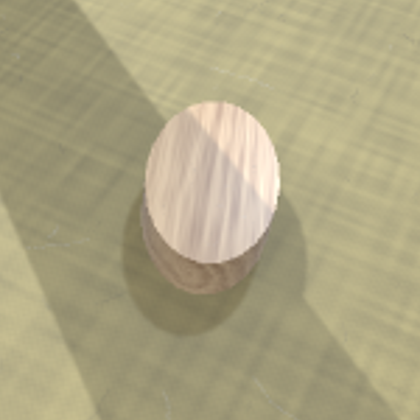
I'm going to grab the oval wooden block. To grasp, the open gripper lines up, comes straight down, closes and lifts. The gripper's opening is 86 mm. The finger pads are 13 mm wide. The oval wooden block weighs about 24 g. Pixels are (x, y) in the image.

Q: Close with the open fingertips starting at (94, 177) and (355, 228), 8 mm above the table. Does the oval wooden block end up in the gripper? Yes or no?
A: Yes
